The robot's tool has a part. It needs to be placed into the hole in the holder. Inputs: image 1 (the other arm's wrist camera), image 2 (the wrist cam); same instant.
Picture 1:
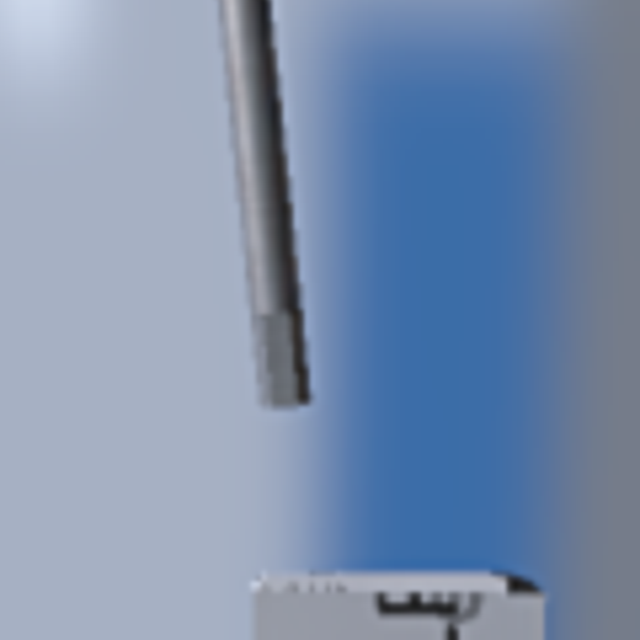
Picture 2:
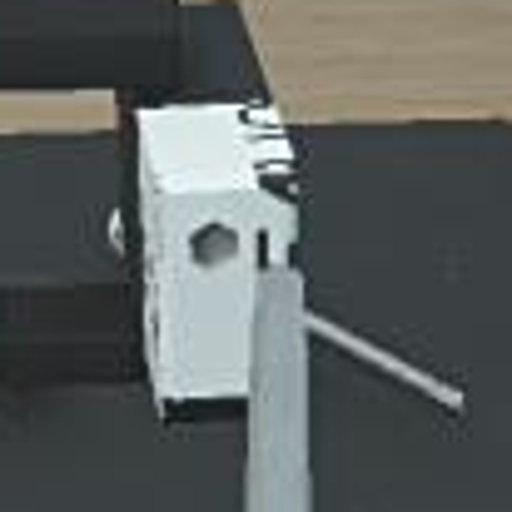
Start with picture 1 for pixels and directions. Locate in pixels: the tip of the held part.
(285,406)

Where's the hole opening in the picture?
(326,575)

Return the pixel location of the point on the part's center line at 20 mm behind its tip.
(266,218)

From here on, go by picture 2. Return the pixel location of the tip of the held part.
(278,287)

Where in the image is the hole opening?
(213,246)

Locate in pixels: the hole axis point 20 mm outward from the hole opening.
(239,338)

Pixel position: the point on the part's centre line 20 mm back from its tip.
(278,368)

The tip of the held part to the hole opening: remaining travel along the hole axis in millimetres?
18 mm

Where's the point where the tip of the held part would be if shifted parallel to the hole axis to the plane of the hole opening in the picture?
(253,207)

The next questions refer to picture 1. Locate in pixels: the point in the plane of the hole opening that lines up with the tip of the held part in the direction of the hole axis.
(285,573)

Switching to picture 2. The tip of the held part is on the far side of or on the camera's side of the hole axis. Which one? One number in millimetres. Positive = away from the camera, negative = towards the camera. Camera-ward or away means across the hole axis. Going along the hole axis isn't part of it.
-3

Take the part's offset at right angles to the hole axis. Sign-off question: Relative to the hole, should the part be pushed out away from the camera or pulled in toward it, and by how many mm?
Out away from the camera, 3 mm

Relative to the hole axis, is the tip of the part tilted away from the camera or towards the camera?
away

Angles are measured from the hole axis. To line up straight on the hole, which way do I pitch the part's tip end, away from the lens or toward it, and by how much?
Toward the lens, 8°

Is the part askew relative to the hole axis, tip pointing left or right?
right

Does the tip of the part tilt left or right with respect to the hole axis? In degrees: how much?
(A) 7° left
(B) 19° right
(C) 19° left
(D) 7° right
D

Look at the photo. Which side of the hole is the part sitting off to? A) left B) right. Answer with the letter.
B

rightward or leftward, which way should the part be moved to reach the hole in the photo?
leftward

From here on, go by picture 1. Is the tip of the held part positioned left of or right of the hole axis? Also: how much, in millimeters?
4 mm left
